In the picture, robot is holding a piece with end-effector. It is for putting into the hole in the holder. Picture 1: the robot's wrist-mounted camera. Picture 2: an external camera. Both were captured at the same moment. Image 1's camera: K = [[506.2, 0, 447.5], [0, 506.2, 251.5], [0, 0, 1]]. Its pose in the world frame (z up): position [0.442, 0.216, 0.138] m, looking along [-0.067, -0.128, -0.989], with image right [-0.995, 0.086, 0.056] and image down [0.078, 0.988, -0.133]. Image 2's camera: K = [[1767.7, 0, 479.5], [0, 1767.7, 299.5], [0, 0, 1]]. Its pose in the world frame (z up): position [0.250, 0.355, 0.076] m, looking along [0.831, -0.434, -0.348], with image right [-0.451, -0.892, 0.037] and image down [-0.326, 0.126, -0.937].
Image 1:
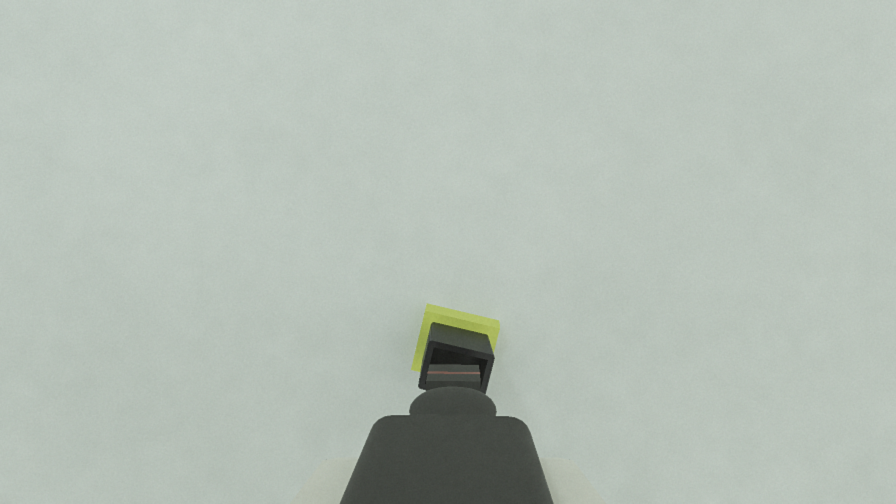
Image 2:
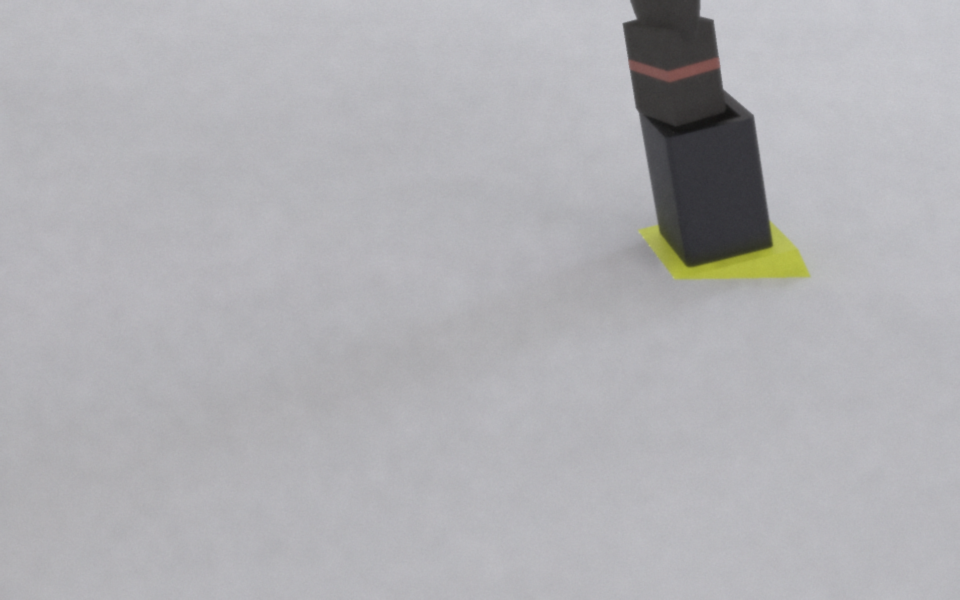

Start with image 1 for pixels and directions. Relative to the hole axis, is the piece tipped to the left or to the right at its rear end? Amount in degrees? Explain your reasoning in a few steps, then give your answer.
Tip at (454, 379)
30 mm back along its center line: (451, 437)
If it were straight, that would be at (456, 441)
The difference has a component of 4.3 px to the left
At about 5.95 px/mm, that's 4.3 / 5.95 = 0.7 mm
Its rear end leans asin(0.7 / 30) = 1° that way, so its tip points to the right
=> 1 deg left
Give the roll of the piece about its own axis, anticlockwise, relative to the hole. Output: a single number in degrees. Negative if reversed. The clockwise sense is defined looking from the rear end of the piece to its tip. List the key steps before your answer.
Across its tip, its midline runs from (430, 379) to (477, 379)
Matched to the hole, that would run from (431, 374) to (476, 385)
So it's rolled about 14° anticlockwise
=> 14
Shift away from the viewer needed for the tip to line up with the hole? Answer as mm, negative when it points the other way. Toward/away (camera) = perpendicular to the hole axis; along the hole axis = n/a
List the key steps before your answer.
Image 1: tip at (454, 379), hole at (456, 371)
Image 2: tip at (680, 112), hole at (694, 112)
Let g be the gap along the axis, d the offset away from image 1's camera, and s the offset to the right in image 1
s ≈ -0.6 mm
In image 1 it looks 1.7 mm out along the axis: 0.33 g + 0.95 d + 0.01 s = 1.7
In image 2 it looks 0.3 mm out along the axis: 0.95 g - 0.14 d - 0.26 s = 0.3
Solving: g = 0.4 mm, d = 1.7 mm
=> -1.7
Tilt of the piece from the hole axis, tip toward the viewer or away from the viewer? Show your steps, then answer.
If it were straight, the piece would be seen about 20° from end-on
It's seen about 18° from end-on
Its rear end leans 20 - 18 = 2° toward the viewer, so its tip points away from the viewer
=> Away
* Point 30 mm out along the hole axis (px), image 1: (459, 431)
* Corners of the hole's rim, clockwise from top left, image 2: (649, 107), (713, 92), (741, 116), (674, 133)
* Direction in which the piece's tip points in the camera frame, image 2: [0.18, 0.92, 0.34]
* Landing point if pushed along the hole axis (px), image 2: (681, 115)
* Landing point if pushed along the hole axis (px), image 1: (454, 379)
